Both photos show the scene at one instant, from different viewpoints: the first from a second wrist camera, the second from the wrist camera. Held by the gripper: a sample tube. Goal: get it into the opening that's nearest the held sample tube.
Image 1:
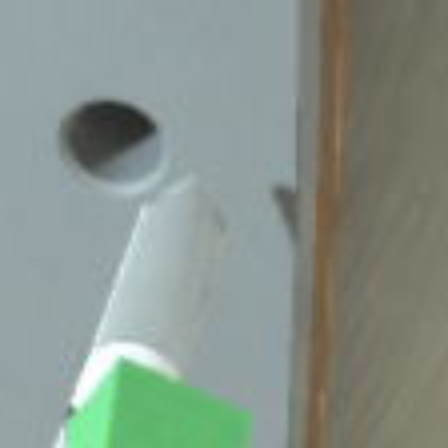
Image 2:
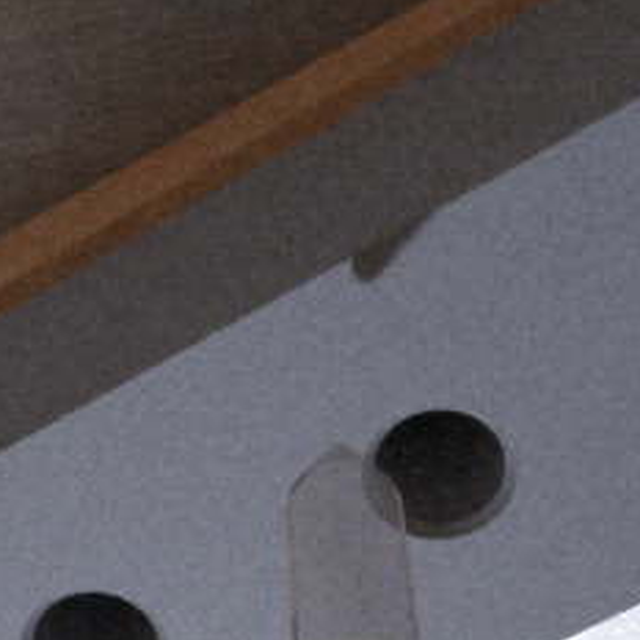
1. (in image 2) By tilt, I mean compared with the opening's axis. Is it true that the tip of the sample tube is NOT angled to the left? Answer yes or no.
no
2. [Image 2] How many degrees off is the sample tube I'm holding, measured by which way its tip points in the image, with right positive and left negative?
-2°
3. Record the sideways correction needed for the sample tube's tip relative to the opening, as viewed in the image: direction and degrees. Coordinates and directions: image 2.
Right, 2°
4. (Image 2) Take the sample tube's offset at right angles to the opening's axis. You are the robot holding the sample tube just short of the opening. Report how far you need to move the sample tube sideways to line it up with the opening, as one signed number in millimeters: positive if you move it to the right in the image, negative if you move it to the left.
+8.1 mm
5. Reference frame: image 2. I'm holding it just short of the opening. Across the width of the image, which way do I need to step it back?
To the right.
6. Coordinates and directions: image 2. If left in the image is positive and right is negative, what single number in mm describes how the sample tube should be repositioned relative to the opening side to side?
-8.1 mm
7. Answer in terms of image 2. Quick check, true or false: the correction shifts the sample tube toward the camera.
False
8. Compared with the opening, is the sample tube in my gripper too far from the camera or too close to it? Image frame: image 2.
It's too close to the camera.
